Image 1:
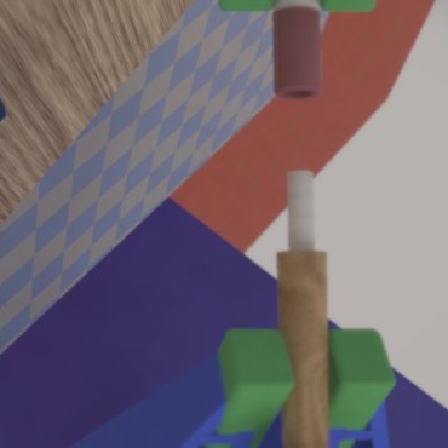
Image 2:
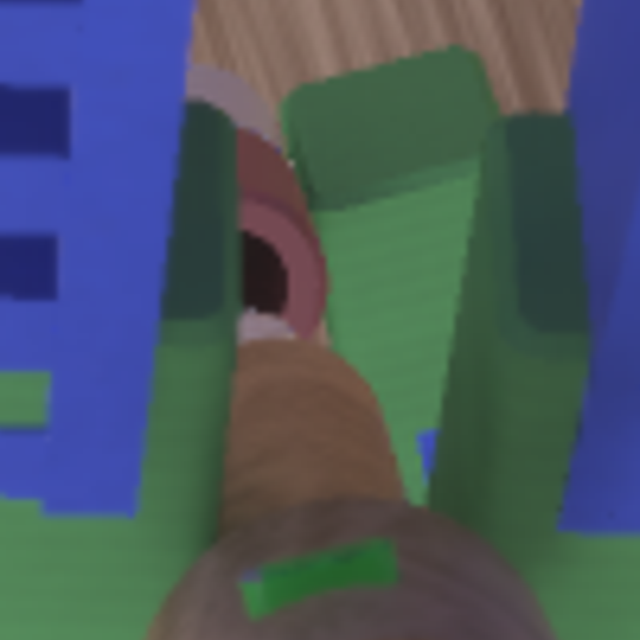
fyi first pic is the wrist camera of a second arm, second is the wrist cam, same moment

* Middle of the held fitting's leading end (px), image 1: [300, 172]
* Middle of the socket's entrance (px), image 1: [298, 94]
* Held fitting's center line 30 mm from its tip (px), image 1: [304, 384]
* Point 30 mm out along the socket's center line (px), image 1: [302, 298]
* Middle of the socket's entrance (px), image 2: [229, 287]
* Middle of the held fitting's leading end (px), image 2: [250, 365]
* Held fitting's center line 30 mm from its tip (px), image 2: [318, 605]
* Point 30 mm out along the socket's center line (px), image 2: [287, 497]
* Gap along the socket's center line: 11.9 mm
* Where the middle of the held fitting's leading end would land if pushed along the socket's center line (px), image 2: [229, 290]
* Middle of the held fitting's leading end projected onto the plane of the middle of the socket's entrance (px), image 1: [298, 94]
